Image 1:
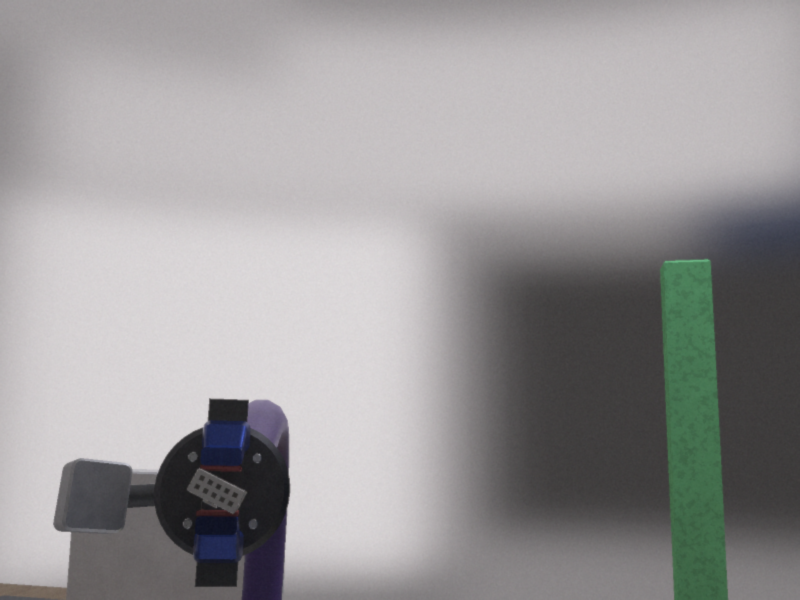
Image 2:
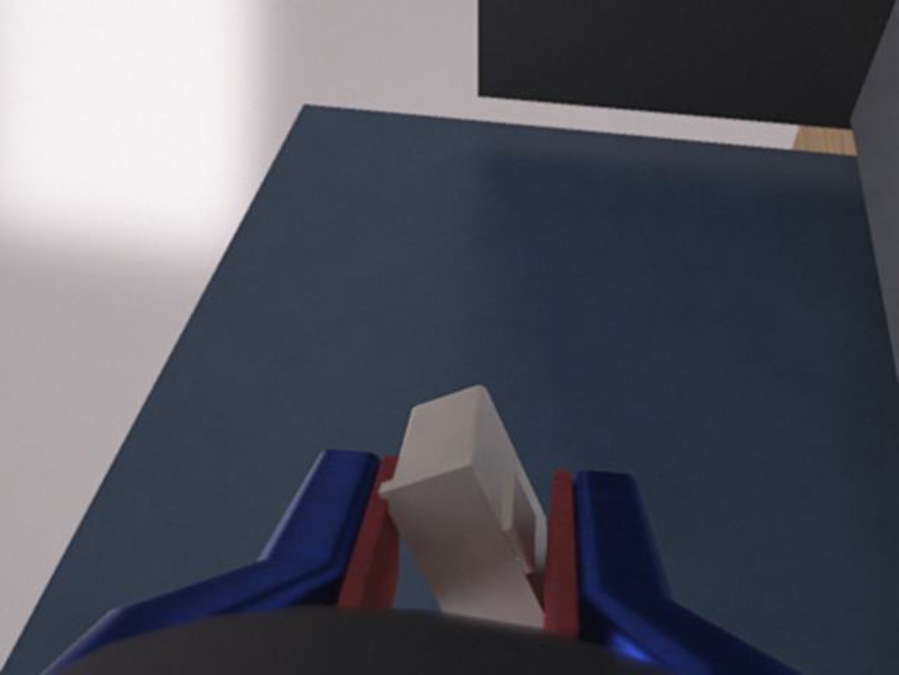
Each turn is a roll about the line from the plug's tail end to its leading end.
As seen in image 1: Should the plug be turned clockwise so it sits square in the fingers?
No

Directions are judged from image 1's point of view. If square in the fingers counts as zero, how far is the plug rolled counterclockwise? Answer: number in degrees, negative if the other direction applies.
-25.4
